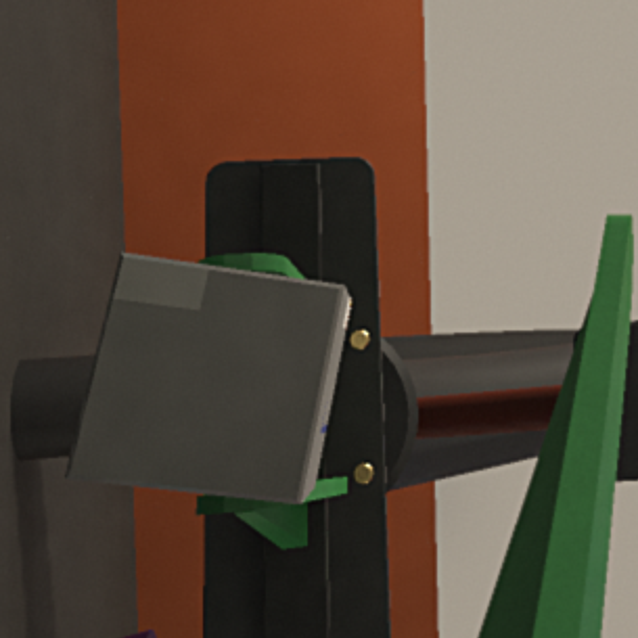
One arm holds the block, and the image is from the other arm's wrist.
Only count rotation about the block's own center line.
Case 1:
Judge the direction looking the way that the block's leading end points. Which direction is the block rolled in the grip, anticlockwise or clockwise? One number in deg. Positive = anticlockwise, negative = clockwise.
+13

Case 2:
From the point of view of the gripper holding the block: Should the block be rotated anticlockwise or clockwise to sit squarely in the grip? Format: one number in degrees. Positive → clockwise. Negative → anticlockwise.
+13

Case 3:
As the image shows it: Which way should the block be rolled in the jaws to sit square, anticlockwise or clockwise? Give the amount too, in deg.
13° anticlockwise

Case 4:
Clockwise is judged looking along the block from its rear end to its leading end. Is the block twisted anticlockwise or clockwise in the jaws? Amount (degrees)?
13° anticlockwise
